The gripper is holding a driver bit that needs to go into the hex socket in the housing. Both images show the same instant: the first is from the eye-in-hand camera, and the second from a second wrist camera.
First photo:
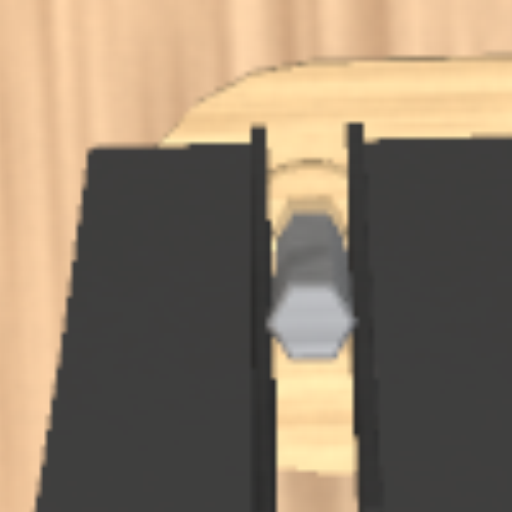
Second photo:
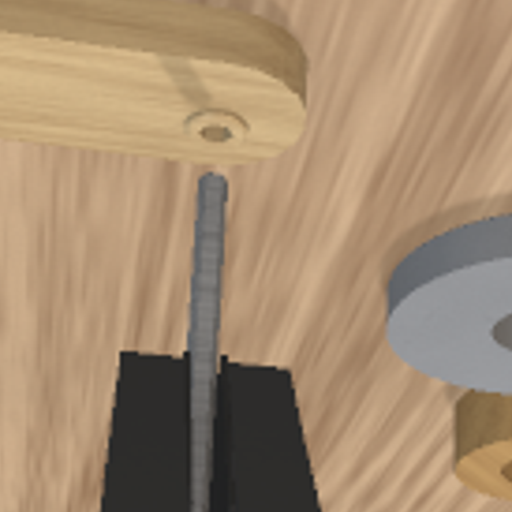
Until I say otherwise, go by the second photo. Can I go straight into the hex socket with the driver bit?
Yes. It's lined up and straight, so push it straight in.
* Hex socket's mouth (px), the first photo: (310, 232)
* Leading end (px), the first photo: (311, 242)
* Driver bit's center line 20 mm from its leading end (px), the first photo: (311, 274)
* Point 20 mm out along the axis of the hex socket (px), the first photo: (311, 263)
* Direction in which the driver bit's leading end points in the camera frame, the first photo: [-0.05, -0.06, 1.00]
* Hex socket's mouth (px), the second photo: (216, 134)
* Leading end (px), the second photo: (213, 178)
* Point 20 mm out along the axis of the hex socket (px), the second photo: (206, 281)
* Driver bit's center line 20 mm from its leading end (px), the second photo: (203, 330)
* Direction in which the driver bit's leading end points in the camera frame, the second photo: [0.04, -0.92, 0.39]
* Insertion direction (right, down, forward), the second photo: [0.04, -0.92, 0.39]
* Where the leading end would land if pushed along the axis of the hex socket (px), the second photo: (216, 134)
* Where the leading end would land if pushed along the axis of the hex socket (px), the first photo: (310, 232)
